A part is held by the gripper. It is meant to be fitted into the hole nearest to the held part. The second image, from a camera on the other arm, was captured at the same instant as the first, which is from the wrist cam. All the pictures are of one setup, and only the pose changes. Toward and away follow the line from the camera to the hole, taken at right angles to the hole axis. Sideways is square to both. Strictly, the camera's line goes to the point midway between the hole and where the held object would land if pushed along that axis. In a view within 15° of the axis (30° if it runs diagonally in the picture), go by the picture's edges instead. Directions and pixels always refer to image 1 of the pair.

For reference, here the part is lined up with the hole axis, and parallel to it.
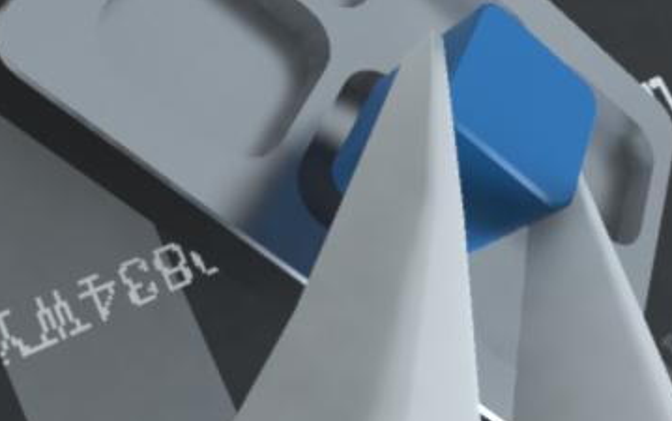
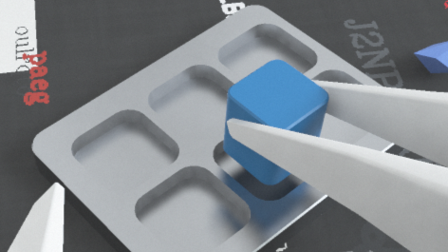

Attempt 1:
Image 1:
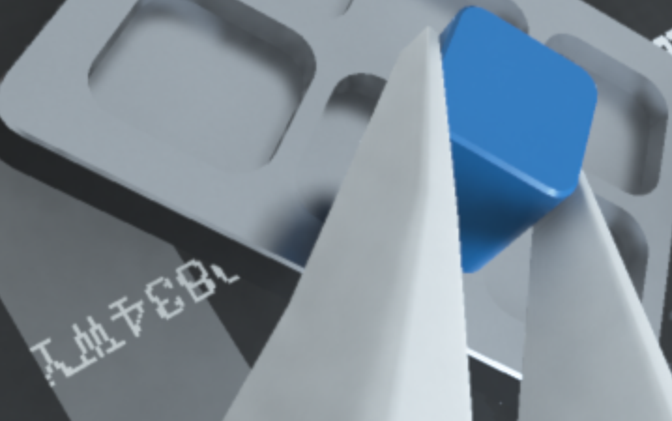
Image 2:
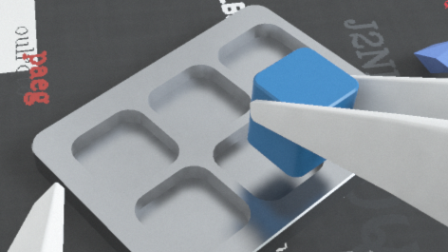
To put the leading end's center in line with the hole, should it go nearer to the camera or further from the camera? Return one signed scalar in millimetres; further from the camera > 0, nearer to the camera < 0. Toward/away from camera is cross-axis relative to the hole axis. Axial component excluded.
5.6
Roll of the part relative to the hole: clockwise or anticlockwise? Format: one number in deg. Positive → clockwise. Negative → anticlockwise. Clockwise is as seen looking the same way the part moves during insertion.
2
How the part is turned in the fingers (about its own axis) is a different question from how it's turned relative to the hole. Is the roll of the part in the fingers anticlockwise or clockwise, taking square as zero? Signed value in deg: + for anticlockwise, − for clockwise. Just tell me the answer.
2
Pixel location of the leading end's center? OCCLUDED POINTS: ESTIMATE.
(431, 182)
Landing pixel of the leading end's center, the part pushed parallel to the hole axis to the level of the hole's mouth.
(403, 211)

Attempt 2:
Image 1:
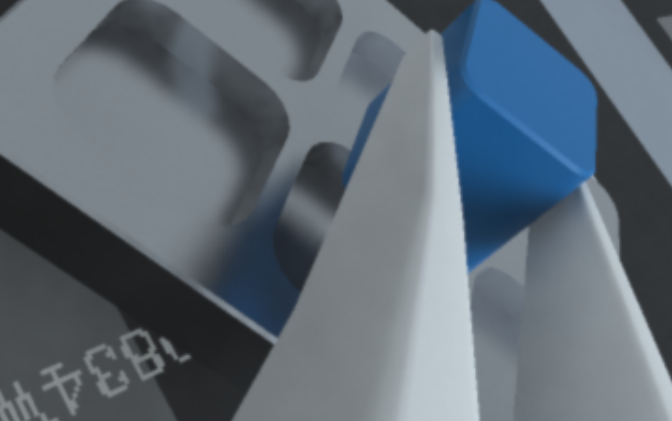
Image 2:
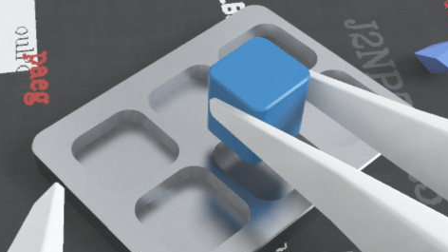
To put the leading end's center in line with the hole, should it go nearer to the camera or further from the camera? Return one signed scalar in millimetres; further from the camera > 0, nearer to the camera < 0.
-7.1
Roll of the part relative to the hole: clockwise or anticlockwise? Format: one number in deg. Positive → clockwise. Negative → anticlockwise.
0
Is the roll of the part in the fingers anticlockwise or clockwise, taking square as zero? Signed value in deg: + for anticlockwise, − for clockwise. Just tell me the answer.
0
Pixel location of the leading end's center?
(416, 185)
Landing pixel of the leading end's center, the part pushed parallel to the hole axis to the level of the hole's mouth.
(382, 213)

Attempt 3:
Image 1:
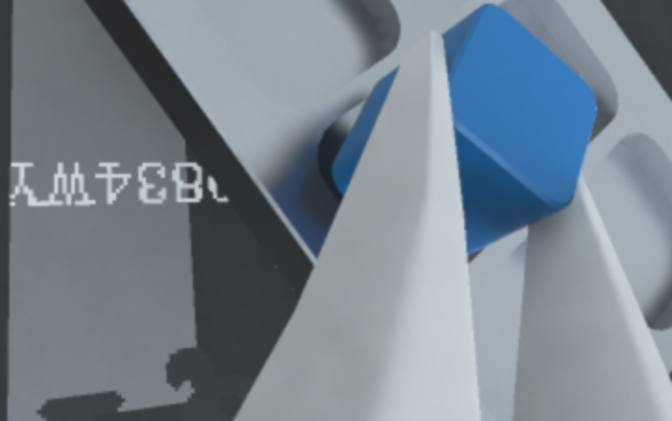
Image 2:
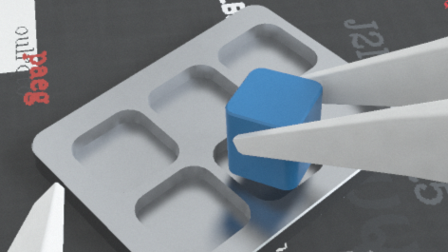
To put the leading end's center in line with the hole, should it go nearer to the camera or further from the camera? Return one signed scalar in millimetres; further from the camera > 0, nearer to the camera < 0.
4.5
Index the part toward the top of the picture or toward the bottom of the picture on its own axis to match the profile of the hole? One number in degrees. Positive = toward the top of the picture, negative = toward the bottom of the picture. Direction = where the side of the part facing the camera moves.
20
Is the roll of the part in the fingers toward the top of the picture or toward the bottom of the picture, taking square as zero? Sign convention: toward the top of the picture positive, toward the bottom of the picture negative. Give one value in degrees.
0
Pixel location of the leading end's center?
(412, 170)
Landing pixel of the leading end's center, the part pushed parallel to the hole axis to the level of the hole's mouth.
(399, 177)

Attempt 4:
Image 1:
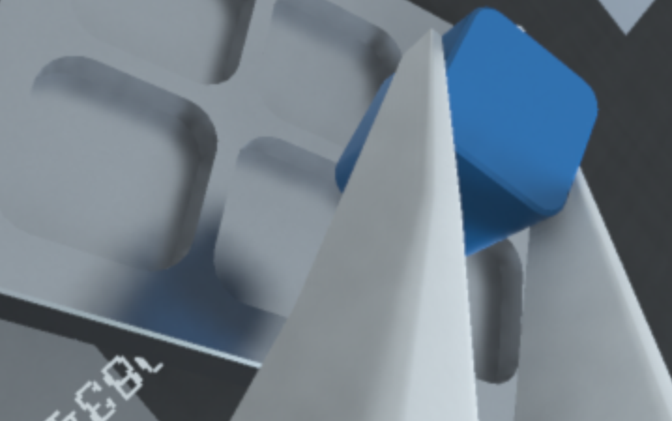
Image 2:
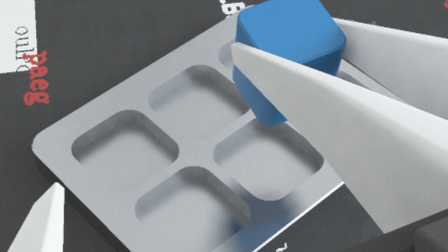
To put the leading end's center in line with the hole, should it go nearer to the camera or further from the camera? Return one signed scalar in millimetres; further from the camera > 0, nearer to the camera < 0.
-2.4
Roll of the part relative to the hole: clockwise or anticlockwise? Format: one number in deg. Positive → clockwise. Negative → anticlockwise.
17
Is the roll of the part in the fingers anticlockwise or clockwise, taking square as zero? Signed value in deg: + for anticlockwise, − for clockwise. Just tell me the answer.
0
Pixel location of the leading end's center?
(419, 168)
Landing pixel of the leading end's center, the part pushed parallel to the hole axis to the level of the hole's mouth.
(317, 230)
